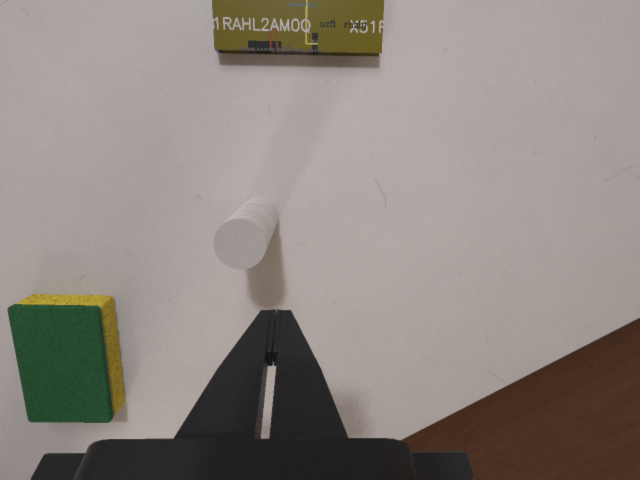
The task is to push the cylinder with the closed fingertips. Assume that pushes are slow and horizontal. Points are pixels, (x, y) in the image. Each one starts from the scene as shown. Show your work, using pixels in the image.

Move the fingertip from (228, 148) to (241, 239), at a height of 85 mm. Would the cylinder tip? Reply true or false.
Center of mass: (251, 227)
The push is 85 mm up, and the edge of the base is 15 mm past the center of mass.
Tipping takes table friction over about 0.2, and most tables have more.
Answer: true

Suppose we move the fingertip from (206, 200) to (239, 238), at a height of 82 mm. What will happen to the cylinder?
Center of mass: (251, 227)
The push is 82 mm up, and the edge of the base is 15 mm past the center of mass.
Tipping takes table friction over about 0.2, and most tables have more.
Answer: It starts to tip over.
